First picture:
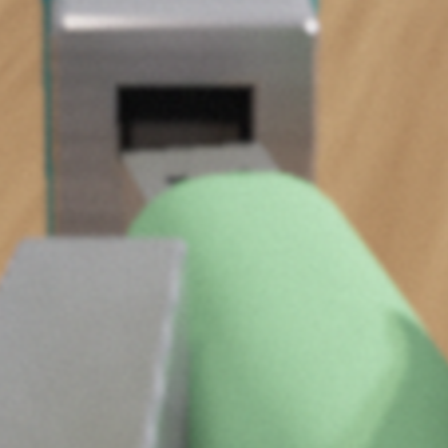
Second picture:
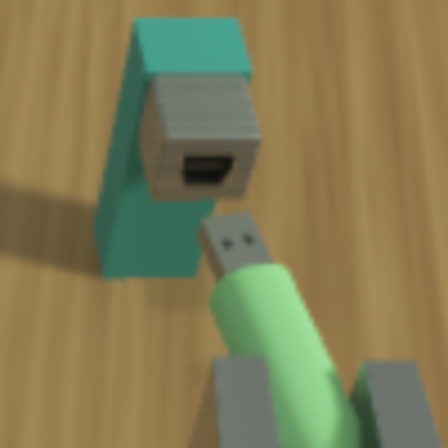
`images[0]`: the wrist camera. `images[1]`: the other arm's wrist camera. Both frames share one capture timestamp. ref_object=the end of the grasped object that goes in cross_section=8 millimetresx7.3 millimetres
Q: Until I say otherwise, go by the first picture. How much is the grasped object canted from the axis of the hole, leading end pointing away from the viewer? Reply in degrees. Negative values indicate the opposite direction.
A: -1

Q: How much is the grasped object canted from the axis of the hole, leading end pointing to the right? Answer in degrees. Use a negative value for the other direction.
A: -9

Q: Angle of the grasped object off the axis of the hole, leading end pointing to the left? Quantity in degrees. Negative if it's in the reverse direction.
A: 9
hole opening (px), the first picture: [185, 146]
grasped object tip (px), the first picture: [191, 210]
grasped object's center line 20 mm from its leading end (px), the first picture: [265, 333]
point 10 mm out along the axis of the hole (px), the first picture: [190, 196]
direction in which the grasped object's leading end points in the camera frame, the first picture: [-0.23, -0.41, 0.88]
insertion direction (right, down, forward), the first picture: [-0.08, -0.41, 0.91]
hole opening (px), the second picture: [206, 170]
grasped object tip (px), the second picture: [221, 229]
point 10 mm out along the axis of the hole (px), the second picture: [217, 216]
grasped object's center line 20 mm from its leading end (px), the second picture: [266, 329]
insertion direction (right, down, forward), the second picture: [-0.11, -0.73, 0.68]
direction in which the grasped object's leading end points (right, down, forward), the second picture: [-0.26, -0.72, 0.64]
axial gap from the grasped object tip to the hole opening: 12.8 mm
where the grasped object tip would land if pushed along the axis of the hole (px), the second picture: [206, 169]
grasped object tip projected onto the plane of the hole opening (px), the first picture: [185, 144]
